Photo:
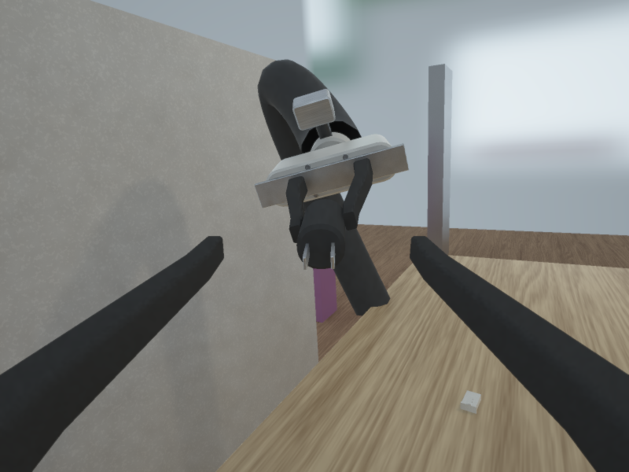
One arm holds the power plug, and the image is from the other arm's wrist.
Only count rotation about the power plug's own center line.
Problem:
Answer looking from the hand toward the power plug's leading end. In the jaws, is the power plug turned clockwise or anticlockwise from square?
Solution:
Anticlockwise
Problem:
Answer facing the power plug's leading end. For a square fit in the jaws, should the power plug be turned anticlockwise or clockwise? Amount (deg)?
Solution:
Anticlockwise, 12°
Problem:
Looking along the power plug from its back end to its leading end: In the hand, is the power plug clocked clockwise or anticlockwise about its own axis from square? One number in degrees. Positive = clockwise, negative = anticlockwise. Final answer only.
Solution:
-12
